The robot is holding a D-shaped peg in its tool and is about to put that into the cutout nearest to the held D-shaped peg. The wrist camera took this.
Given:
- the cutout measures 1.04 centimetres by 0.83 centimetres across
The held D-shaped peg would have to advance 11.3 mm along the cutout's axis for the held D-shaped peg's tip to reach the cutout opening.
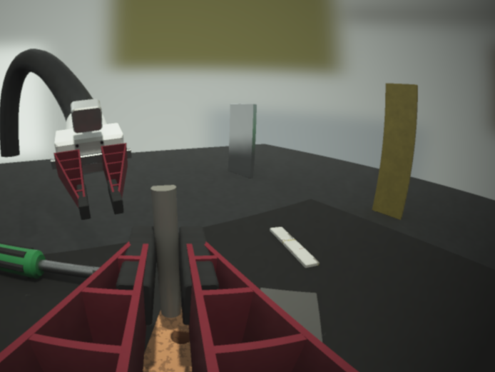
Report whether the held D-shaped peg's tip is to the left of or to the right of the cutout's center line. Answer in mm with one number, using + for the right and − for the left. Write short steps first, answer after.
Lower end at [171, 311], cutout at [181, 335]
Gap along the axis ≈ 11.3 mm
Pushed straight in, it lands at [171, 327]
Its miss has a component of 10.8 px to the left
Scale that way ≈ 2.09 px/mm
Offset = 10.8 / 2.09 = 5.2 mm
Answer: -5.2

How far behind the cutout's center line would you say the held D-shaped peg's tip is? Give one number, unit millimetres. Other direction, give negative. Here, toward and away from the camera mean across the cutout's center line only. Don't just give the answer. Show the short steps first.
Lower end at [171, 311], cutout at [181, 335]
Gap along the axis ≈ 11.3 mm
Pushed straight in, it lands at [171, 327]
Its miss has a component of 8.3 px away from the viewer
Scale that way ≈ 1.45 px/mm
Offset = 8.3 / 1.45 = 5.7 mm
Answer: 5.7

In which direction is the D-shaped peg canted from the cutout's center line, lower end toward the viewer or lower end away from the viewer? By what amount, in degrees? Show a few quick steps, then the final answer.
If it were straight, the D-shaped peg would be seen about 47° from end-on
It's seen about 48° from end-on
Its tail end leans 48 - 47 = 1° away from the viewer, so its lower end points toward the viewer
Answer: toward, 1°

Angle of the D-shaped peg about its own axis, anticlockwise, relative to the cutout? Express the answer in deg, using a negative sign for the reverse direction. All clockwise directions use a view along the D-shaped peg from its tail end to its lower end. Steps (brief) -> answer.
Across its lower end, its midline runs from [161, 311] to [181, 310]
Matched to the cutout, that would run from [161, 310] to [181, 312]
So it's rolled about 12° anticlockwise
Answer: 12

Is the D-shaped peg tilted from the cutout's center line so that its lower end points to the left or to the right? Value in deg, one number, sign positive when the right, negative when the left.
3

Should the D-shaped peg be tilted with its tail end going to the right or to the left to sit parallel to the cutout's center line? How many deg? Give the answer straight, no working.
right, 3°

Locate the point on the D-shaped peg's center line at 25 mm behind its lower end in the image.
[168, 268]

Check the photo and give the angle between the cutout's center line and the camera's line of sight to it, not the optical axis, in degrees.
41°

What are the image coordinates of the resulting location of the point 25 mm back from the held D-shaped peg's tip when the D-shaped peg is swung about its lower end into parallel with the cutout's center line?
[171, 268]
